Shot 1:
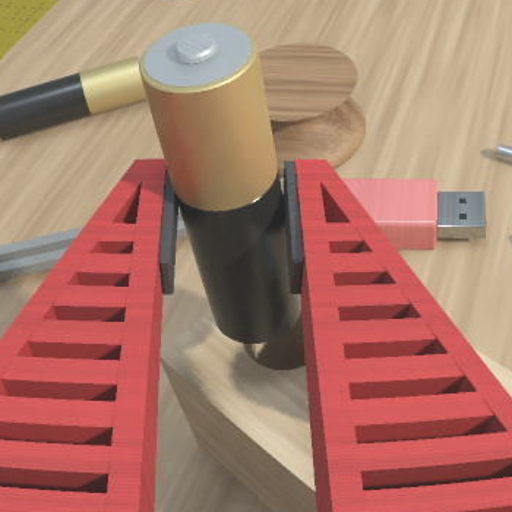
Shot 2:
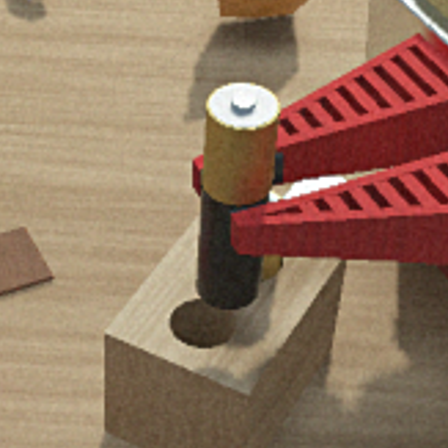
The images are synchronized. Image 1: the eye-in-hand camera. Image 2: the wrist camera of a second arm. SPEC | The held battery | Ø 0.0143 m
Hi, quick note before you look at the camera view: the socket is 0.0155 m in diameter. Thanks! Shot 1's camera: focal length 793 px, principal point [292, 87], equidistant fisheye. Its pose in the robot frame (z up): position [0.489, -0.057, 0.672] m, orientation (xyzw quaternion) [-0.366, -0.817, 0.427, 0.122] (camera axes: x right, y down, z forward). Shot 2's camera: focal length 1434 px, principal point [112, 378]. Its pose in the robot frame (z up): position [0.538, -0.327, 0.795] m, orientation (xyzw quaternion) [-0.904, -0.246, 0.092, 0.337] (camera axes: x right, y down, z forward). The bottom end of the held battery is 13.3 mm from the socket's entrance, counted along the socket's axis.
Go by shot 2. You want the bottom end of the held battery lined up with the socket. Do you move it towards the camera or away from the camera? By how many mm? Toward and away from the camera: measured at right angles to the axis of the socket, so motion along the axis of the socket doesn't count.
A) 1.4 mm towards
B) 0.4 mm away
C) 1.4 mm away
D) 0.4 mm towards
C

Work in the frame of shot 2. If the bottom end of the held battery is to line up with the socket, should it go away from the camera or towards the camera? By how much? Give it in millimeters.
away, 1.4 mm

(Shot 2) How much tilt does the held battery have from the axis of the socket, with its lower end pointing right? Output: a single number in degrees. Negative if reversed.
0

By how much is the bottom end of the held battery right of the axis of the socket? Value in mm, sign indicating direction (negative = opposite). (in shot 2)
4.9

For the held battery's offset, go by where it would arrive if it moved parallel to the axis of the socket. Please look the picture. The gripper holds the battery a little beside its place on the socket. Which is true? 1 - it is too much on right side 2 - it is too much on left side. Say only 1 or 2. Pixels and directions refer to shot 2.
1
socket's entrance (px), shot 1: [286, 333]
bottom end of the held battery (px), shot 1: [257, 308]
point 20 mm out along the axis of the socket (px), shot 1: [270, 261]
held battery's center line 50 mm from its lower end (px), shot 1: [197, 52]
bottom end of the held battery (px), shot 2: [227, 287]
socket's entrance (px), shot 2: [203, 323]
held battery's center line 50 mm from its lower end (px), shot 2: [243, 104]
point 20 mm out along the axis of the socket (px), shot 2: [207, 259]
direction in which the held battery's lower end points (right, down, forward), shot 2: [0.00, 0.66, 0.76]
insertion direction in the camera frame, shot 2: [0.00, 0.66, 0.76]
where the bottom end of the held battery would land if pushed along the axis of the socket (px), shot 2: [224, 329]
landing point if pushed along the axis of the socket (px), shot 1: [268, 353]
